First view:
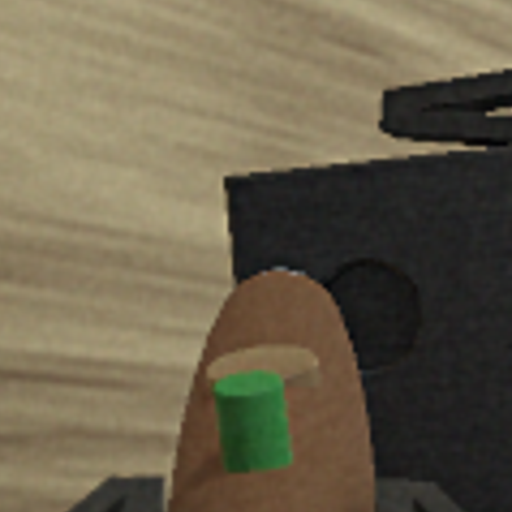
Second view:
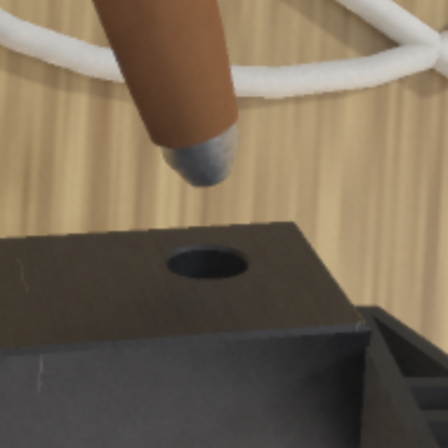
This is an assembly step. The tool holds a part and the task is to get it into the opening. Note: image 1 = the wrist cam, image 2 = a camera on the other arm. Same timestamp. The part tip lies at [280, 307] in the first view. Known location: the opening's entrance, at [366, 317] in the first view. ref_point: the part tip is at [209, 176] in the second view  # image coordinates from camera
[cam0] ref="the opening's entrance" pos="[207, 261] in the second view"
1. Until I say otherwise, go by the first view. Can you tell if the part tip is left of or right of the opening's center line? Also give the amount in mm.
6 mm left

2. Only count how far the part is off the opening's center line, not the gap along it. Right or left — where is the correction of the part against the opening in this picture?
Right

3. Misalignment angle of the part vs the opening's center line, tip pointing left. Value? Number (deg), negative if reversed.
5

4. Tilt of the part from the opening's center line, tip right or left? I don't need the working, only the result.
left

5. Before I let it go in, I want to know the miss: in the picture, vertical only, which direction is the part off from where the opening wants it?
Up

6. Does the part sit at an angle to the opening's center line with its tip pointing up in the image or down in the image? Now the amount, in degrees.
17 deg up

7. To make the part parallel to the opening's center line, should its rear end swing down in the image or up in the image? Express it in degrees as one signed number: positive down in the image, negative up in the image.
-17
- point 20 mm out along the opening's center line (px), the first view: [348, 318]
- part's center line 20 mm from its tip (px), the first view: [276, 397]
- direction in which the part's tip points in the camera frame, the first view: [0.02, -0.39, 0.92]
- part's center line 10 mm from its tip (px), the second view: [182, 87]
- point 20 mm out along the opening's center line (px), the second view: [212, 64]
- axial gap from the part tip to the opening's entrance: 7 mm
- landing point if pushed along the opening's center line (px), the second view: [208, 238]
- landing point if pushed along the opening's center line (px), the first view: [288, 307]

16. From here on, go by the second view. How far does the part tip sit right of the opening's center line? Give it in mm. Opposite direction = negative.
0

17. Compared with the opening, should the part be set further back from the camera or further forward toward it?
Further forward
